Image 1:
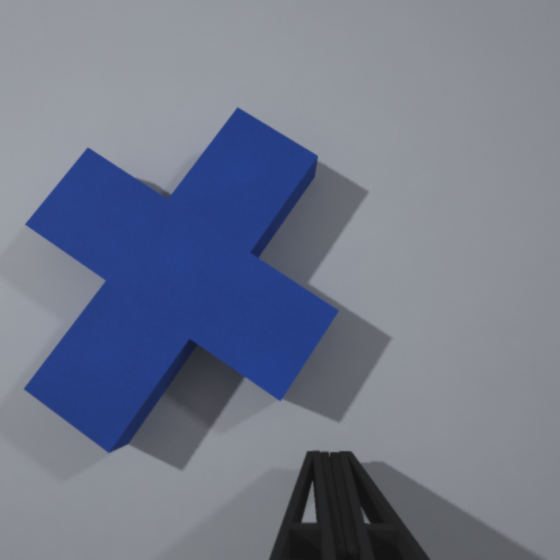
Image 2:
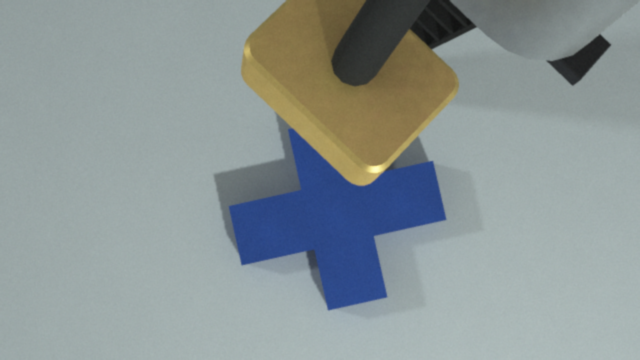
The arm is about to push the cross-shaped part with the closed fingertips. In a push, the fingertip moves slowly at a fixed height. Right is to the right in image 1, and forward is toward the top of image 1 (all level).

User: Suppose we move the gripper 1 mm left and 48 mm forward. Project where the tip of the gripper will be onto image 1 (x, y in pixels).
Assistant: (320, 275)

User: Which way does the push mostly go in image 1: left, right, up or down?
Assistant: up

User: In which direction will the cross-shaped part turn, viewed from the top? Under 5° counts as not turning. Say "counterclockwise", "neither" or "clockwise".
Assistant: counterclockwise

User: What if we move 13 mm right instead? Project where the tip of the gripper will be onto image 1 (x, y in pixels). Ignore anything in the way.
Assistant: (381, 463)

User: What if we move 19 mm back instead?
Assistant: (330, 547)

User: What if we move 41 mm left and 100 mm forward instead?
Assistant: (184, 106)
